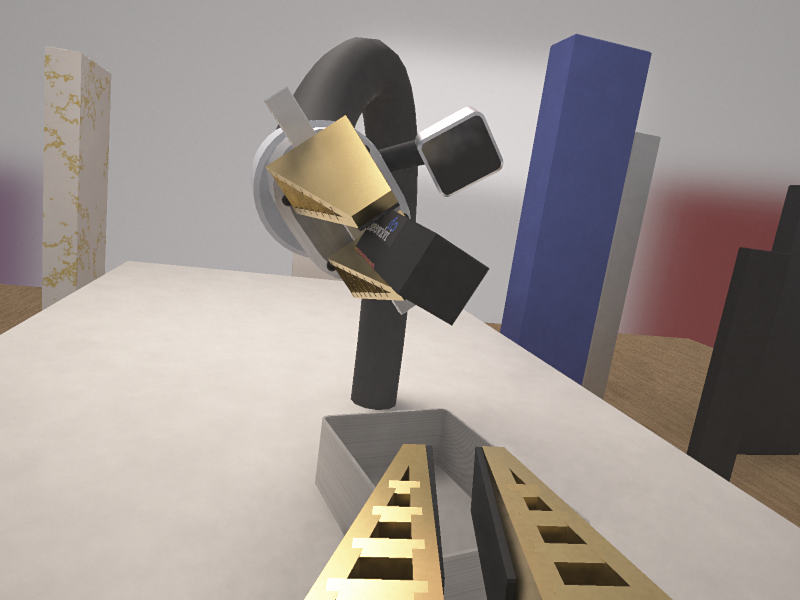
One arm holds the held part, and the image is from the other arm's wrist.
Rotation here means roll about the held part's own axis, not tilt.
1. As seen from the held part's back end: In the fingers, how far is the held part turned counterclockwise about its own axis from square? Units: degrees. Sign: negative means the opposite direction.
-25

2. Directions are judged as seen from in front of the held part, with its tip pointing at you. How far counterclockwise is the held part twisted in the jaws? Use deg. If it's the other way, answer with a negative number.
25
